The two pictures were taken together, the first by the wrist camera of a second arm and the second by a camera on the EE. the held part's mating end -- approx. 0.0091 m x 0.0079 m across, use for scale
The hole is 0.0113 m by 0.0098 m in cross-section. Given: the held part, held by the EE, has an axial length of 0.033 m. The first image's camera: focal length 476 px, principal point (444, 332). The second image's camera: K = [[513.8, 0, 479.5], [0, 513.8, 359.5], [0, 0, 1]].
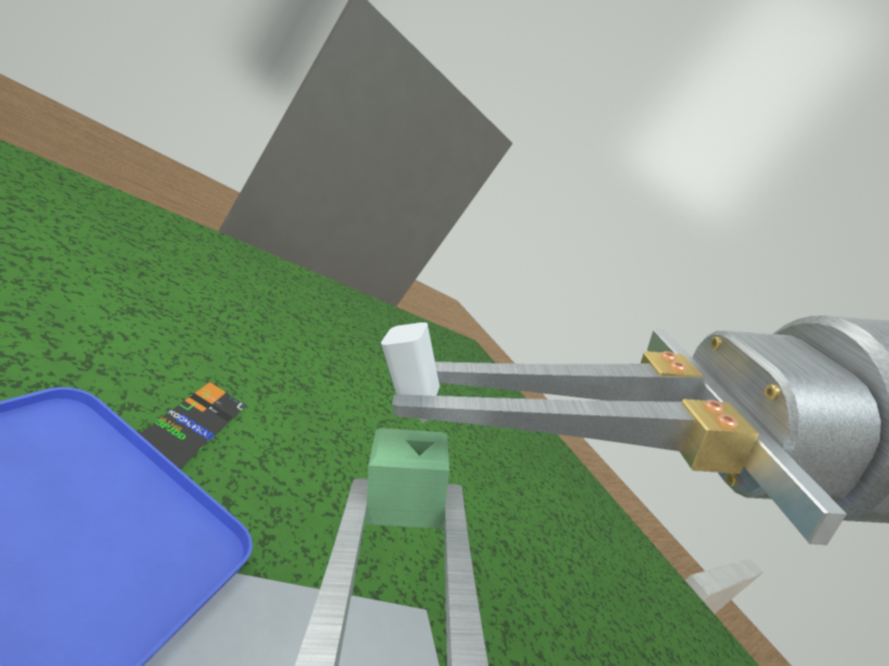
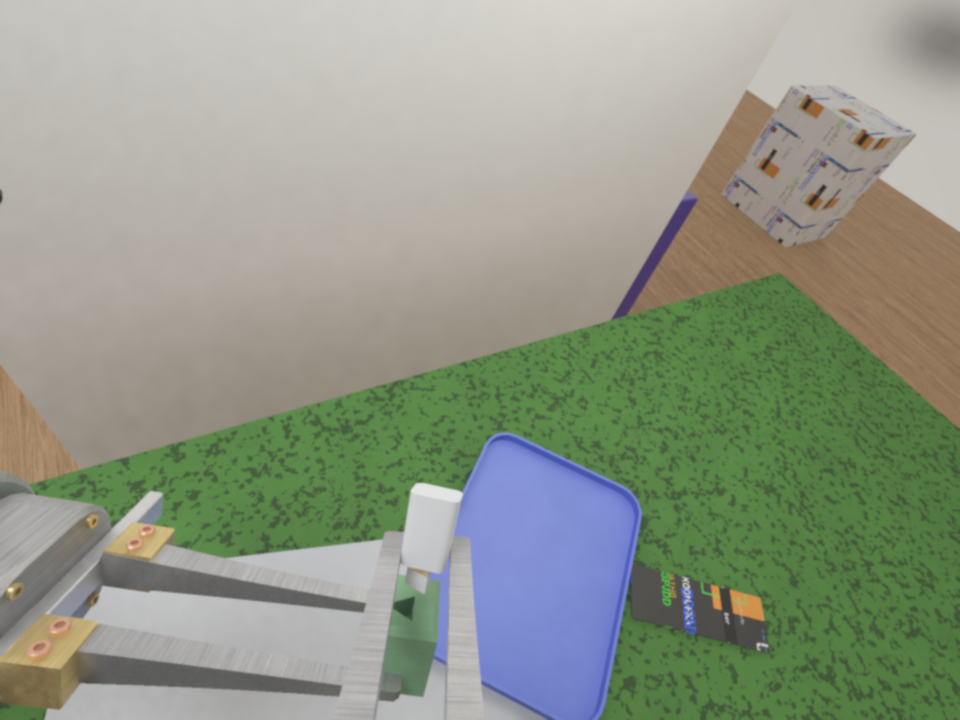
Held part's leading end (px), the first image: (425, 415)
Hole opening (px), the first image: (419, 445)
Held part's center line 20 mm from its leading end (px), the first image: (413, 367)
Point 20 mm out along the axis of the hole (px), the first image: (424, 397)
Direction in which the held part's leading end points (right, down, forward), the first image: [0.20, 0.92, 0.35]
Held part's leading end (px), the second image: (419, 586)
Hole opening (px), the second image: (404, 606)
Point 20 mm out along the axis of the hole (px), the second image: (415, 560)
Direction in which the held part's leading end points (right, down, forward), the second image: [-0.19, 0.98, 0.03]
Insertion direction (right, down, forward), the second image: [-0.22, 0.92, 0.31]
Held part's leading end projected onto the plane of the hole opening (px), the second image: (413, 610)
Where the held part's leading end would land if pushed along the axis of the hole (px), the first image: (423, 441)
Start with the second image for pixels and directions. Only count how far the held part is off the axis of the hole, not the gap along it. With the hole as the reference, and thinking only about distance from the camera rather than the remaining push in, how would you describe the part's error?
Closer to the camera than the target
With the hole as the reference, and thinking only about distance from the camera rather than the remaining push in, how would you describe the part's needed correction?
Further from the camera
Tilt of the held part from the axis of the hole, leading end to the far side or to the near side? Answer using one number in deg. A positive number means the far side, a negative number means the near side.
-16.5
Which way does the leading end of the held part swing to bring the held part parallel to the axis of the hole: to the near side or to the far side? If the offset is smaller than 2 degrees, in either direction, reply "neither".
Far side
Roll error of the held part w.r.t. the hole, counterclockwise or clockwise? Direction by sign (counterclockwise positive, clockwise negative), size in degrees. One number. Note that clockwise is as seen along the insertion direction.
-10.1
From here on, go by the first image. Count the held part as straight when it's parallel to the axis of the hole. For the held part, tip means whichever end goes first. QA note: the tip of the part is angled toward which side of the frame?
Right
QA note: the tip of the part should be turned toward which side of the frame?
Left
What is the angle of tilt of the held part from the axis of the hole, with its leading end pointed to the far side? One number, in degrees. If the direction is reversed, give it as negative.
1.4
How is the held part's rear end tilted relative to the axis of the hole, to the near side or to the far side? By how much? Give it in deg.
1.4 degrees to the near side
